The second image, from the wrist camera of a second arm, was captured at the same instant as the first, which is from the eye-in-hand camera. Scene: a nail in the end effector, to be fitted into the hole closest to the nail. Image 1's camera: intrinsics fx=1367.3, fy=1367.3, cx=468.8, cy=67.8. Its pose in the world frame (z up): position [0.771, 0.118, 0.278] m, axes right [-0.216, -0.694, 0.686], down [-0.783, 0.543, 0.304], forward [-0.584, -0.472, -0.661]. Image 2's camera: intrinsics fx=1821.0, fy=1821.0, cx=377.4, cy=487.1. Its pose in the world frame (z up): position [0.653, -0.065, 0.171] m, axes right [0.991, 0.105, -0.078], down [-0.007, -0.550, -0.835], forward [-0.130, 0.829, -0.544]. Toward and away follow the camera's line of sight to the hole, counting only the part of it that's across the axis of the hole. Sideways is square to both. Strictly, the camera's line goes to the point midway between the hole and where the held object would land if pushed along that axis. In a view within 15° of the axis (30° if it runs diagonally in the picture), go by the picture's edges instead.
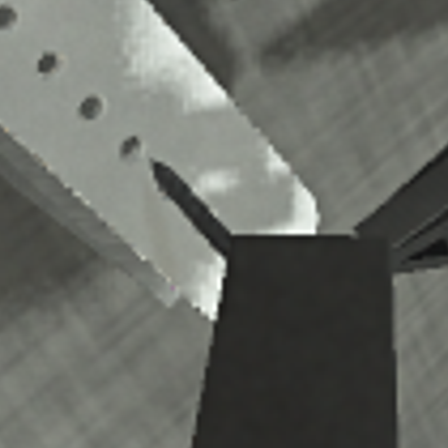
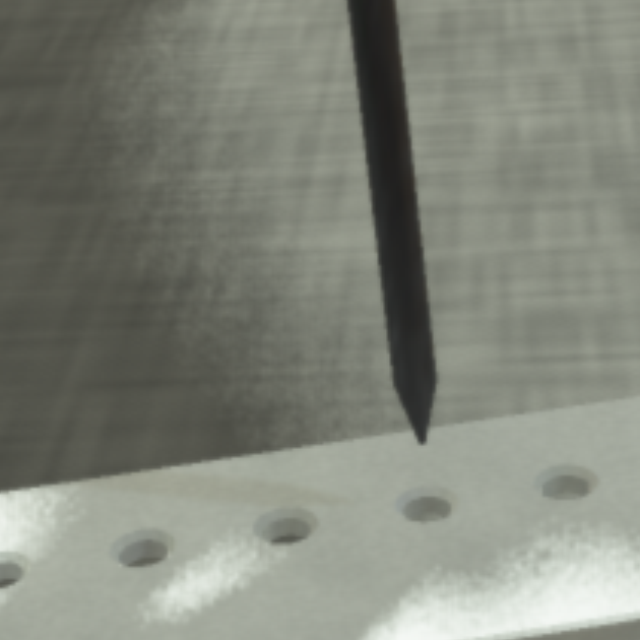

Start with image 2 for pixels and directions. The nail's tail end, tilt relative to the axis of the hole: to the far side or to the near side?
far side
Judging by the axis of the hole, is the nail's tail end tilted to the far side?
yes
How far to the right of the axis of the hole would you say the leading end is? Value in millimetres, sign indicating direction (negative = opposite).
0.0
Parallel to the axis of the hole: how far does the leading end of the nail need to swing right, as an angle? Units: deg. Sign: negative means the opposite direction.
-2
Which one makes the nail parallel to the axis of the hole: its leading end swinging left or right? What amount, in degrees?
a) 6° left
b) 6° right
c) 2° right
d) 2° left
d
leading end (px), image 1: [151, 160]
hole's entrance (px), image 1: [133, 149]
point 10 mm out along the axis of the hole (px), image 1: [164, 170]
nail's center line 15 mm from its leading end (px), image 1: [191, 205]
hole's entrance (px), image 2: [426, 503]
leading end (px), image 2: [422, 443]
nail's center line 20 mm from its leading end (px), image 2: [393, 196]
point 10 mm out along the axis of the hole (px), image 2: [418, 396]
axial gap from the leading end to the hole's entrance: 5.8 mm
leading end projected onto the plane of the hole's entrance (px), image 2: [426, 504]
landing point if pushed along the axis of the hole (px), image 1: [133, 148]
